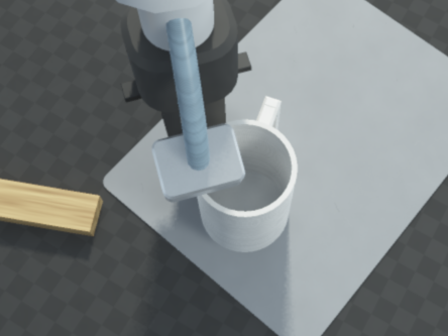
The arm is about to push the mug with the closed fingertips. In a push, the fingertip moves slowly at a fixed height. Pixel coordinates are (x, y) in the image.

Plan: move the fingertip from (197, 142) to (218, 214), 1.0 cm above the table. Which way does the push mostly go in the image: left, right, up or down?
down

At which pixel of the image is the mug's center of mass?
(247, 185)

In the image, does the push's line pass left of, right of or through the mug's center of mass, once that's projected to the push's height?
Left of it

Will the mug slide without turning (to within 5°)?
No
